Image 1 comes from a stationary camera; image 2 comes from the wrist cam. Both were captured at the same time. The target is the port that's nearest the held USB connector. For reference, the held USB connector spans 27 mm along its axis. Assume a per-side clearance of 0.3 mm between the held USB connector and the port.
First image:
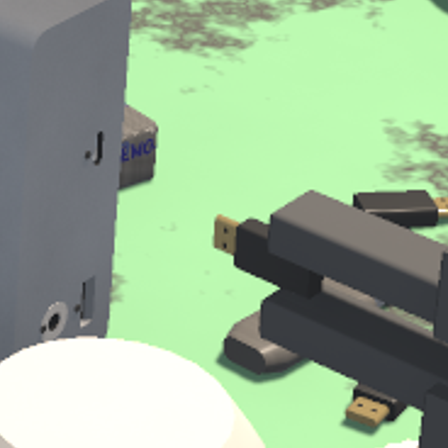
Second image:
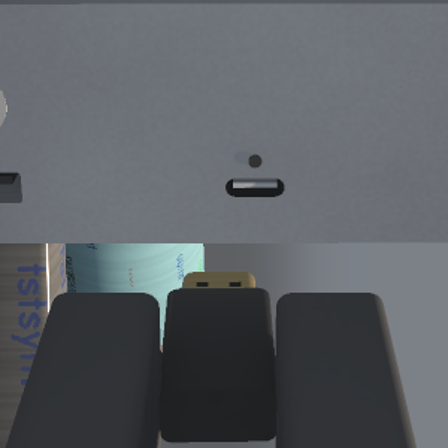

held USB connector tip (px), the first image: (216, 230)
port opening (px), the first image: (98, 148)
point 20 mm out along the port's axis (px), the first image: (168, 178)
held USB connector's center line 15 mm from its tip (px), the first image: (271, 254)
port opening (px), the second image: (255, 187)
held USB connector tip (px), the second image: (218, 280)
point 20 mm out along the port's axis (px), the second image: (257, 249)
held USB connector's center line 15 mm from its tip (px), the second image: (218, 348)
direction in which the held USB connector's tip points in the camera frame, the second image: [-0.02, -0.35, 0.94]
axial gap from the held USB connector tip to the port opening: 37.0 mm
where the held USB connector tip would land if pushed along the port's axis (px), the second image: (223, 158)
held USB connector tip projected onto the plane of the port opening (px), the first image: (84, 173)

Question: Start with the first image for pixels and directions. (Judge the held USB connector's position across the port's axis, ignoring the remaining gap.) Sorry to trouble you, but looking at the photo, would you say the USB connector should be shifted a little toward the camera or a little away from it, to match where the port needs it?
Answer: away

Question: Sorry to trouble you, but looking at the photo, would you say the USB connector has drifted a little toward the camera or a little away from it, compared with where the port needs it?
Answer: toward

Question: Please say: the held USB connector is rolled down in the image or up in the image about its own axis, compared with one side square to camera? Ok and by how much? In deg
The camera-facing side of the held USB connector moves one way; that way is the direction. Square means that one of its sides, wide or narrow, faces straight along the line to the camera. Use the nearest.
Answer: Can't tell exactly from this view: somewhere between 21.0° down and 51.0° down. A closer look or another angle would help.

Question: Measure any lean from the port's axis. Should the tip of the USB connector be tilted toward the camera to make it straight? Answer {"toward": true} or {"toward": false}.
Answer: {"toward": true}

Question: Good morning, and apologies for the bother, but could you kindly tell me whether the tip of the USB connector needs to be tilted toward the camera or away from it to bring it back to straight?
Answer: Toward

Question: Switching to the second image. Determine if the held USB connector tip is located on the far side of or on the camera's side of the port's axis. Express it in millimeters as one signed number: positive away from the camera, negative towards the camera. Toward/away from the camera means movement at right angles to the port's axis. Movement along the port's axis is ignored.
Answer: -4.7

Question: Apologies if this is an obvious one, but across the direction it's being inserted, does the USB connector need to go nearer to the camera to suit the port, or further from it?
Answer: further
